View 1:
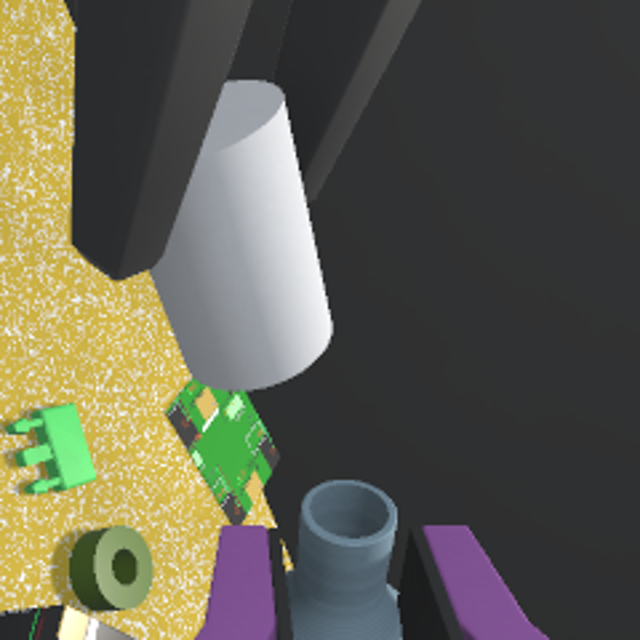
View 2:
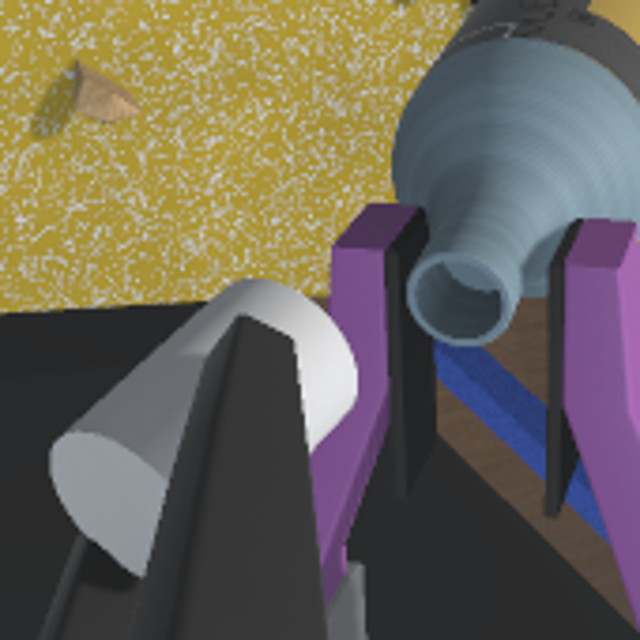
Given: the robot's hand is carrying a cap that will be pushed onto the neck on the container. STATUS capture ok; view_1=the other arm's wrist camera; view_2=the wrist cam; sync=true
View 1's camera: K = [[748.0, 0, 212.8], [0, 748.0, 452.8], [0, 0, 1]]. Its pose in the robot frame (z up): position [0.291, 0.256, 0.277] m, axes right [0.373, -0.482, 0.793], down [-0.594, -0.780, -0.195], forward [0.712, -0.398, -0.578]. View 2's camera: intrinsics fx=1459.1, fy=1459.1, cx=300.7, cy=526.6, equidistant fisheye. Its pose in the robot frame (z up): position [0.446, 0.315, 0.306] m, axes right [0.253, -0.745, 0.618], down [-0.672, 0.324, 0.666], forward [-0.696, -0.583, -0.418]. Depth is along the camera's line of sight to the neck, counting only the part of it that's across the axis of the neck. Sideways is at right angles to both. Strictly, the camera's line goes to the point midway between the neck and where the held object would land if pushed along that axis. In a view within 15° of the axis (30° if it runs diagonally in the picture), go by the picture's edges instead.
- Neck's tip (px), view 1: (349, 510)
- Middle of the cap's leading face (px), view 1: (257, 342)
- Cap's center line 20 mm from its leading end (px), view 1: (207, 175)
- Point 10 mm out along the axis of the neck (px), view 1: (357, 447)
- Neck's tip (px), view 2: (458, 301)
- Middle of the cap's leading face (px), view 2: (285, 350)
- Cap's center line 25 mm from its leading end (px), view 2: (124, 510)
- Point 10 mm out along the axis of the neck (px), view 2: (434, 349)
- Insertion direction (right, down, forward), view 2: [0.33, -0.62, 0.71]
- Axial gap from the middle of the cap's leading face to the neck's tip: 21 mm
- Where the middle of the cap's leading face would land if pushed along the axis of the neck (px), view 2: (351, 248)
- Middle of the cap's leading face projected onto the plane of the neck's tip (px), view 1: (254, 482)
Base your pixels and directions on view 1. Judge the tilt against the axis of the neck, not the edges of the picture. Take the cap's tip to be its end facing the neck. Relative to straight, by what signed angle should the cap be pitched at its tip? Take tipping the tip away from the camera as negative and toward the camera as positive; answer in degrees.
+7°
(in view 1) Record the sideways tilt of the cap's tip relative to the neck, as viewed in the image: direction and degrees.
Right, 14°
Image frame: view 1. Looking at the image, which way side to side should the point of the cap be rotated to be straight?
Left
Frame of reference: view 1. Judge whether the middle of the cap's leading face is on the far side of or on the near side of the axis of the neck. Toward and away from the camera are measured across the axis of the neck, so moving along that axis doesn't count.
Far side
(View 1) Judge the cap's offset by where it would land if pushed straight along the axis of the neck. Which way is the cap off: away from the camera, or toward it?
away
